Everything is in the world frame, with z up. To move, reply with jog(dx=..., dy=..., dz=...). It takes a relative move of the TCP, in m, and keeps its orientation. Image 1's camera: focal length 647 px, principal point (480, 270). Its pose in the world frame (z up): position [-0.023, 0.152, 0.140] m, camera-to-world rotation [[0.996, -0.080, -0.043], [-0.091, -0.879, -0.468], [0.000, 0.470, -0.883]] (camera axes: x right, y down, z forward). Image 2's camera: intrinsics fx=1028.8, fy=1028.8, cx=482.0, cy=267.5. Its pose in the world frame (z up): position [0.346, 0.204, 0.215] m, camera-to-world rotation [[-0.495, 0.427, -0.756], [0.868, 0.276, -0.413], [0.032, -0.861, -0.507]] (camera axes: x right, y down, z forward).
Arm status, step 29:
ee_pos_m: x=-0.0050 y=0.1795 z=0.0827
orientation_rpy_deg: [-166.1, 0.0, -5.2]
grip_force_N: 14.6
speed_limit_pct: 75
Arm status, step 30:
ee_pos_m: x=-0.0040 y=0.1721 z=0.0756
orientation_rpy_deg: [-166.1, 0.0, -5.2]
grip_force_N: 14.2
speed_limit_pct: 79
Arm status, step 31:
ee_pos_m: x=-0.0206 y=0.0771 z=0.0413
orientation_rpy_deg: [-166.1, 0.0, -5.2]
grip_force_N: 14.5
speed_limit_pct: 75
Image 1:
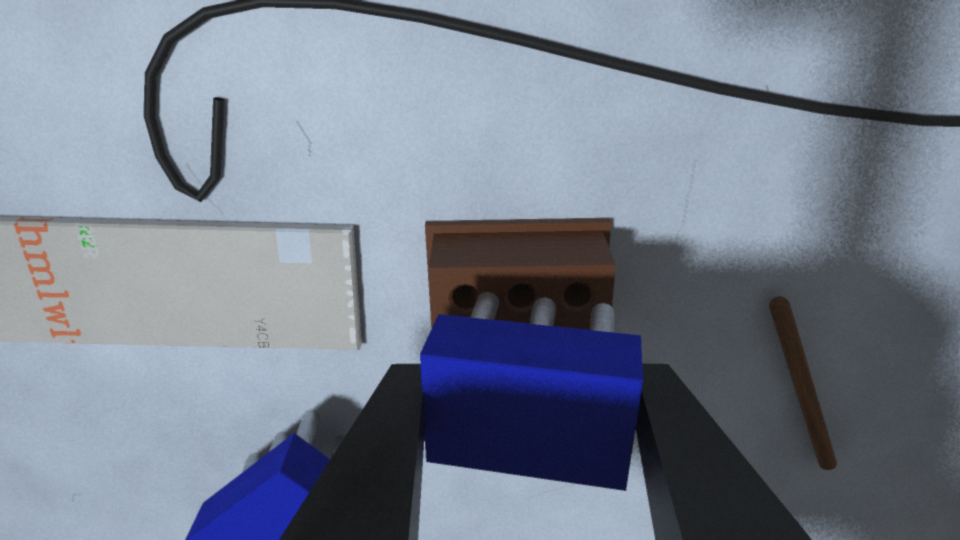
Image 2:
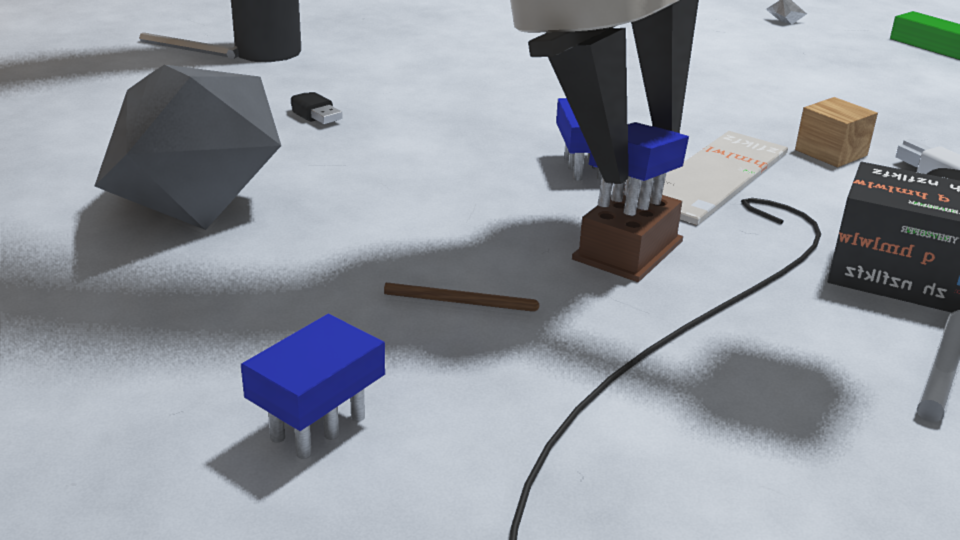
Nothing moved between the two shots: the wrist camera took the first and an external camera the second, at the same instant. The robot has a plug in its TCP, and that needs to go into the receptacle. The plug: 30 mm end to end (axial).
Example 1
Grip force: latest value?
14.5 N
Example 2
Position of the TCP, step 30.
x=-0.0040 y=0.1721 z=0.0756
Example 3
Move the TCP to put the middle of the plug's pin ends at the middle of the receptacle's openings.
jog(dx=-0.0045, dy=0.0003, dz=-0.0040)
